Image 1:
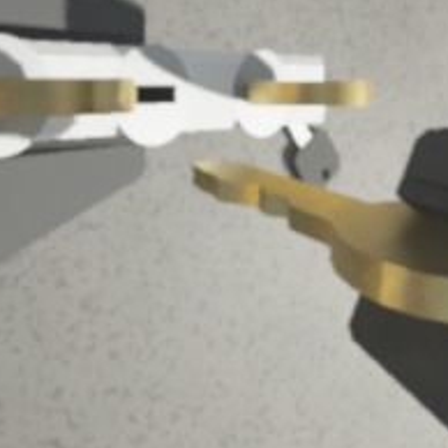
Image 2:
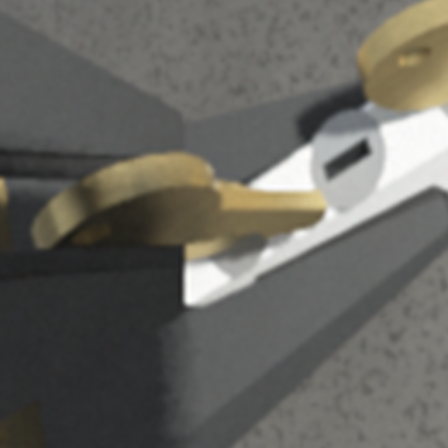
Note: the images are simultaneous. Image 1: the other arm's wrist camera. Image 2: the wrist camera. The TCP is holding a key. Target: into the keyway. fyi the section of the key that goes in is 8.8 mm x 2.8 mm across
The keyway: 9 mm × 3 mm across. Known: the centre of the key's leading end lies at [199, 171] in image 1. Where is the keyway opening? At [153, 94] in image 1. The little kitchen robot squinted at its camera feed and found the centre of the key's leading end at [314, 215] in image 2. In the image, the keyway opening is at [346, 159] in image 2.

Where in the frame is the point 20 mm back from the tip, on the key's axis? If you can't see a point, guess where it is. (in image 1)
[322, 214]
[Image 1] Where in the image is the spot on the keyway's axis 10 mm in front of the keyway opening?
[200, 94]
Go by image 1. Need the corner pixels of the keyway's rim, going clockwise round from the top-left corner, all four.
[128, 83], [176, 83], [176, 104], [128, 105]
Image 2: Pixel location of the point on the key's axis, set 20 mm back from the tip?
[214, 216]
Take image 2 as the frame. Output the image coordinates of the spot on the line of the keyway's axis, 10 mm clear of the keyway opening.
[302, 147]
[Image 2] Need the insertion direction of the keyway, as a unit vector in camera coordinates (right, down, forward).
[0.66, 0.14, 0.74]
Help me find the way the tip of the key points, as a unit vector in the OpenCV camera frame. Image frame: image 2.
[0.61, 0.00, 0.79]
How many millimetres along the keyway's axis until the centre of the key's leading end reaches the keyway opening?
10.7 mm
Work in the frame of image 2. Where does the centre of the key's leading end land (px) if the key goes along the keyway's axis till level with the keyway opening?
[362, 224]
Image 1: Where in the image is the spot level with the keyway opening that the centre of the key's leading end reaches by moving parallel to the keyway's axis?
[149, 165]
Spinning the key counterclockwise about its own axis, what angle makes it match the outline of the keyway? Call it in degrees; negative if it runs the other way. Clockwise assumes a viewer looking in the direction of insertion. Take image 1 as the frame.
-4
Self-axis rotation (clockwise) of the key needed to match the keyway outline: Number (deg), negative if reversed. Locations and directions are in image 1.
4
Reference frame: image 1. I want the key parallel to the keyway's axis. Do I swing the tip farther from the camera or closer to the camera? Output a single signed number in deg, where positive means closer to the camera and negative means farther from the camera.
-1
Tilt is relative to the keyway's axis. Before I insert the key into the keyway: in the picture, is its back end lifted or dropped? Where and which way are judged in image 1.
Dropped
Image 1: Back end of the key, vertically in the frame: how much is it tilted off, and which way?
9°, down
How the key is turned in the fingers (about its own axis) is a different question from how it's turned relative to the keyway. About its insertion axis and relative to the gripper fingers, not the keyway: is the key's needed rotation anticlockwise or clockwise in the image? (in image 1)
clockwise
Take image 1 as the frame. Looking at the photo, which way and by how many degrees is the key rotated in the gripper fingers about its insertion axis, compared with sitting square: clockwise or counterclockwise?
counterclockwise, 30°
